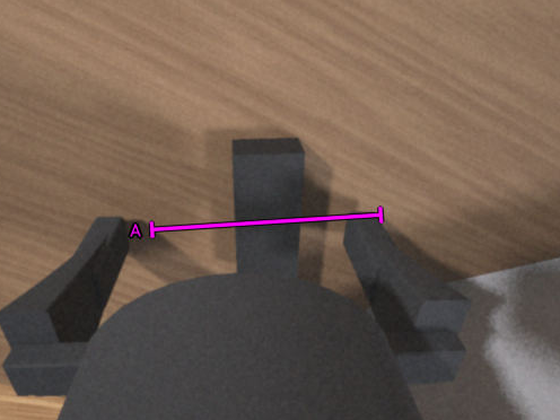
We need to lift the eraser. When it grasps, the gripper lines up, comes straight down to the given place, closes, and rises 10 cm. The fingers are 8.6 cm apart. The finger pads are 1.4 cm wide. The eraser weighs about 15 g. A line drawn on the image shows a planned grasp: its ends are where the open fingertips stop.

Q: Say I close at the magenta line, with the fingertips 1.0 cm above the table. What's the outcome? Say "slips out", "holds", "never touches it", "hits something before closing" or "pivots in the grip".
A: holds
